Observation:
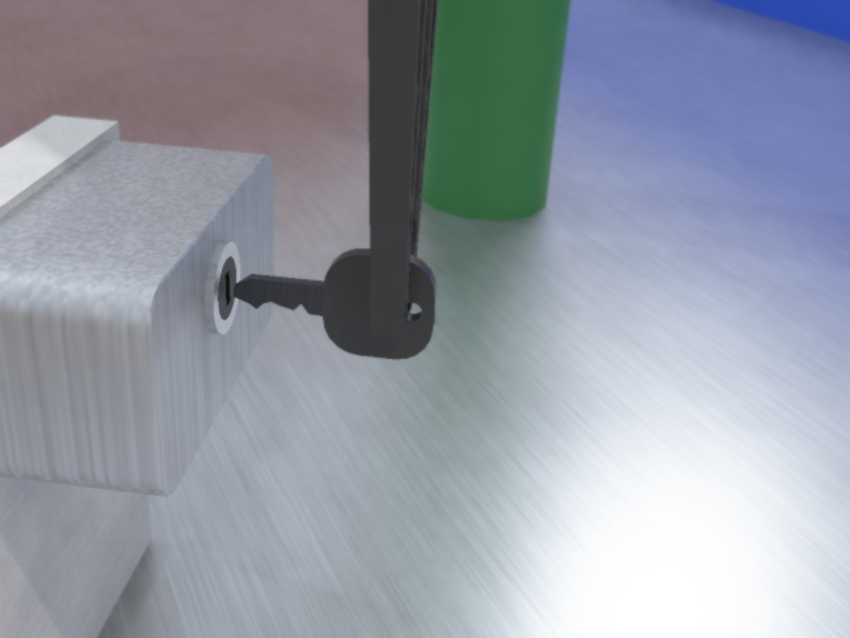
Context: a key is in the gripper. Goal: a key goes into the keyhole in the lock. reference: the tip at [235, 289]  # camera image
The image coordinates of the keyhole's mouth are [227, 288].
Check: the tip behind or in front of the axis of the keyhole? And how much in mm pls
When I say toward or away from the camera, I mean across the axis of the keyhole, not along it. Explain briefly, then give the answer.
Tip at [235, 289], keyhole at [227, 288]
Gap along the axis ≈ 1.6 mm
Pushed straight in, it lands at [227, 289]
Its miss has a component of 0.1 px away from the viewer
Scale that way ≈ 1.36 px/mm
Offset = 0.1 / 1.36 = 0.1 mm
Final answer: Behind, 0.1 mm
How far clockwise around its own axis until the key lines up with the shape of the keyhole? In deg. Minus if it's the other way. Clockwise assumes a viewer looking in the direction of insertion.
0
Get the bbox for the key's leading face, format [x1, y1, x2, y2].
[233, 282, 237, 297]
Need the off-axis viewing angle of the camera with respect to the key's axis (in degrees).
75°
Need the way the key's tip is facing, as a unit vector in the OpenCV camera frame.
[-0.99, -0.10, 0.08]
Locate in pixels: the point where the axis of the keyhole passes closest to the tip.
[235, 289]
